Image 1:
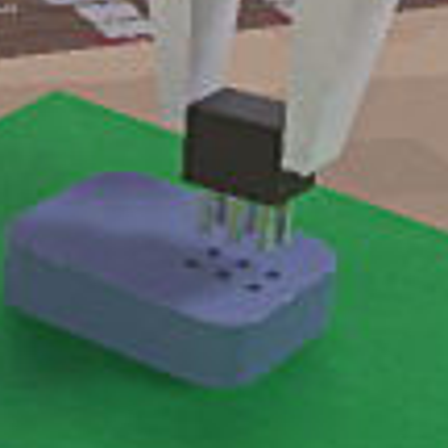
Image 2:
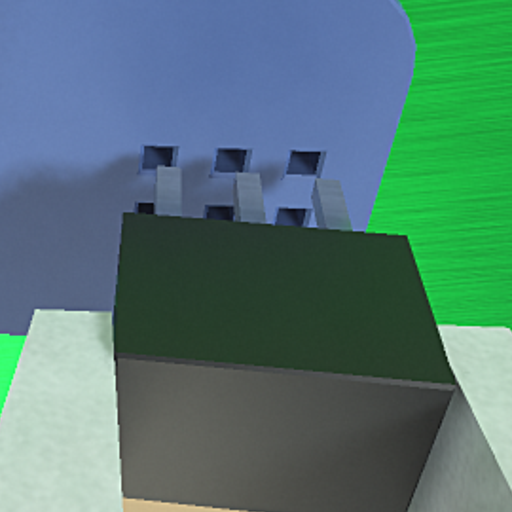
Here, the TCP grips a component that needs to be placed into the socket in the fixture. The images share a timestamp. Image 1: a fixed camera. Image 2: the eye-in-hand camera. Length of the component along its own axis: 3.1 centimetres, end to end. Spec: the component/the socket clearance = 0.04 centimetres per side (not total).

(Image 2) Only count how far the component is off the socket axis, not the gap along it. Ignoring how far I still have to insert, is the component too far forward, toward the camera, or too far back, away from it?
It's too far forward.
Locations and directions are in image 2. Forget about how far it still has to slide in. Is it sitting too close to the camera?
Yes
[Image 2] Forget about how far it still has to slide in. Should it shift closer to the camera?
No
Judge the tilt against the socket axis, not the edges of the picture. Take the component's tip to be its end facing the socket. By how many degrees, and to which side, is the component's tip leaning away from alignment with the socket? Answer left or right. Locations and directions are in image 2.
3.4 degrees, right
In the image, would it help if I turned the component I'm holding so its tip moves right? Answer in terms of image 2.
No
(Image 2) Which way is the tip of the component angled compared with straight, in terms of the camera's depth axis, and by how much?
Away from the camera, 4.0°
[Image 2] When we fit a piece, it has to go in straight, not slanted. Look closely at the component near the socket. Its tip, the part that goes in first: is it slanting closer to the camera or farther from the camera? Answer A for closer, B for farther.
B
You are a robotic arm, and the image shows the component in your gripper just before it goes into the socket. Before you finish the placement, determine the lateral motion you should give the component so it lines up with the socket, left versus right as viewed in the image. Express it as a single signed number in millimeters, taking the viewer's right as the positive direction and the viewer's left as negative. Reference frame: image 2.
-1.0 mm
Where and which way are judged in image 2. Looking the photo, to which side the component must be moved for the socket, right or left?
Left
